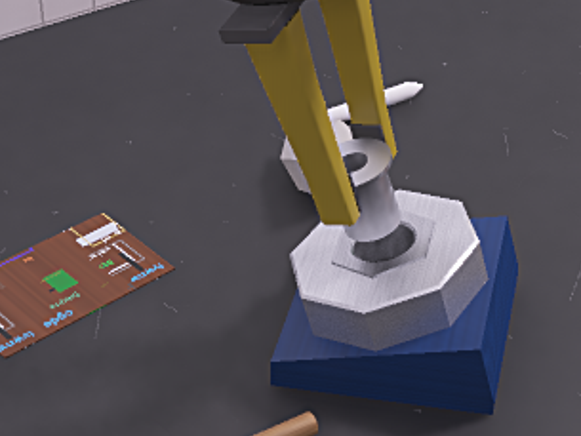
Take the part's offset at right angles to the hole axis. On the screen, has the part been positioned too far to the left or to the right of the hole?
It has been positioned too far to the left.
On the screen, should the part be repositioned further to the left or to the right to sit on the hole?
It should be repositioned further to the right.
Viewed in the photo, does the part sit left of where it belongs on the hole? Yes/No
Yes
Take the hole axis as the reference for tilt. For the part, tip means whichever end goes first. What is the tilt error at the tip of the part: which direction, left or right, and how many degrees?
Right, 3°
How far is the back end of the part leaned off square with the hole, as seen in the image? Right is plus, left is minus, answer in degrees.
-3°
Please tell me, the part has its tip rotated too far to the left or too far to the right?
Too far to the right.
